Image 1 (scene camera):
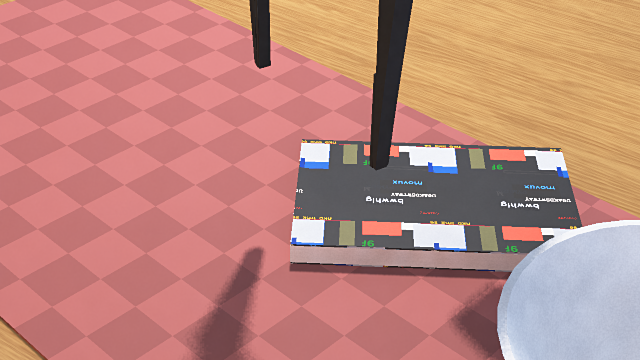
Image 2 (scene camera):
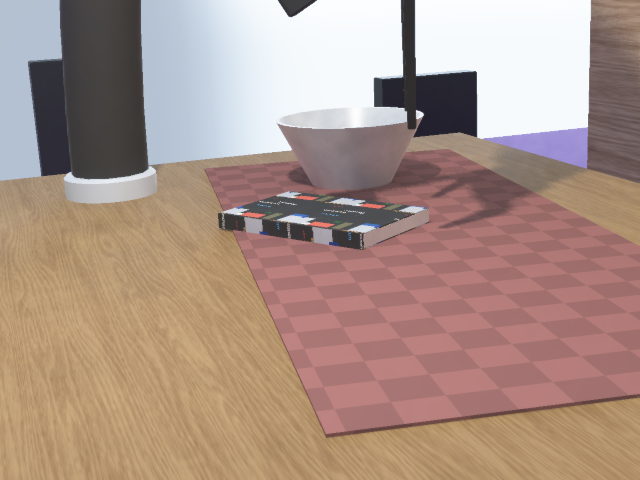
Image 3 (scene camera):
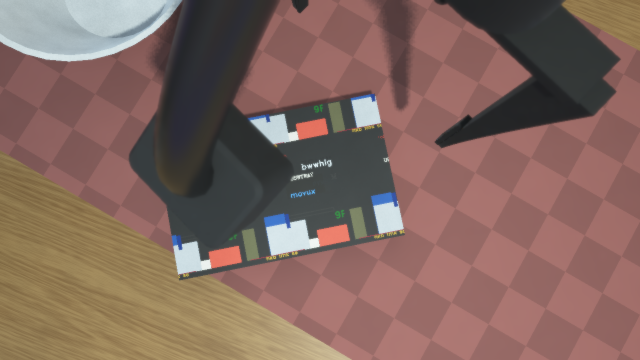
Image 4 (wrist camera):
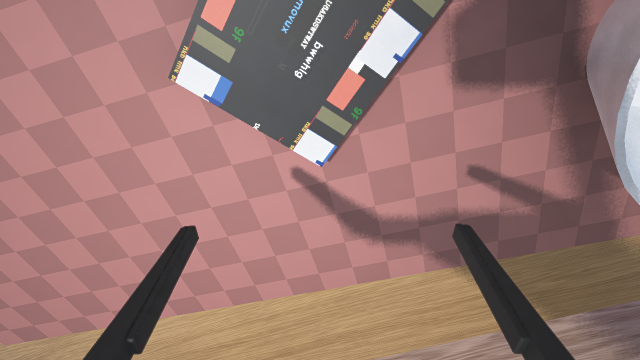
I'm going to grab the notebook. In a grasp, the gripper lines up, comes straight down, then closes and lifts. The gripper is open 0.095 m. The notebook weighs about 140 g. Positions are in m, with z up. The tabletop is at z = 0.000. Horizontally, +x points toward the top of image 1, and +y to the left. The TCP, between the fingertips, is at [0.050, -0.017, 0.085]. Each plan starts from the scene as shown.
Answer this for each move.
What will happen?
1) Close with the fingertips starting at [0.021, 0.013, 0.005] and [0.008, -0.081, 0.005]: The fingers miss it, and close on air.
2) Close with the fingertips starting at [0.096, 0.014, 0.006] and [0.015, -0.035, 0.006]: A finger catches its edge, and pushes it aside.
